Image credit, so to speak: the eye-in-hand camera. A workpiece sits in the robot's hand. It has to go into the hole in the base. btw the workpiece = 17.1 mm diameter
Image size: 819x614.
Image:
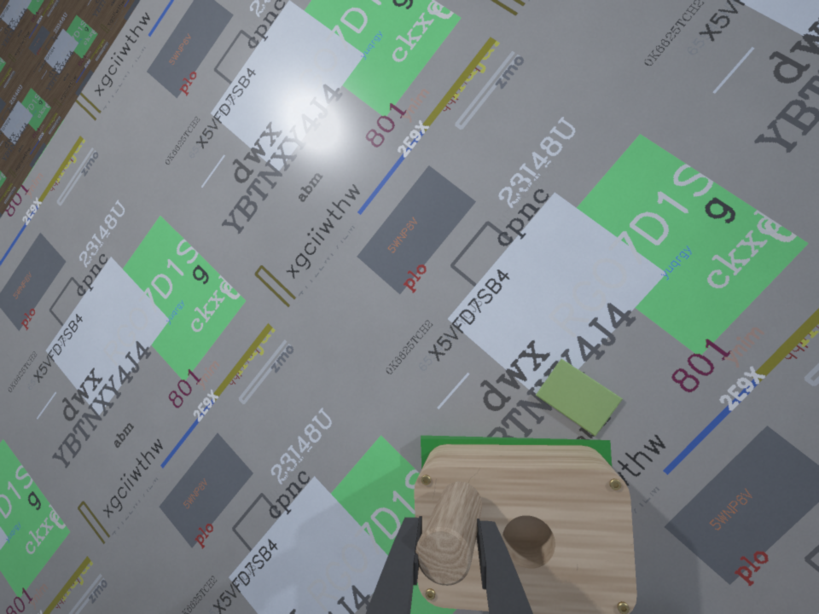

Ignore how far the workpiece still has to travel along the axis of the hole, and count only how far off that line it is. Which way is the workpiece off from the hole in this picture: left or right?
left
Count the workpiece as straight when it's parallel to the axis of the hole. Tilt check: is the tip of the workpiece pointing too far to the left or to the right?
right
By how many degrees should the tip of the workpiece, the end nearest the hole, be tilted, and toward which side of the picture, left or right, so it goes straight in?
3° to the left
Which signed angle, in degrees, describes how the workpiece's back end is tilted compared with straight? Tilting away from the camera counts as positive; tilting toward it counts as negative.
-2°
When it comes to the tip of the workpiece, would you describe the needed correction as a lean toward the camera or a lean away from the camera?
Toward
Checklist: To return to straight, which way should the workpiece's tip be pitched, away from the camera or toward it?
The tip should be pitched 2° toward the camera.
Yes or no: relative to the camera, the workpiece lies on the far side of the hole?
No
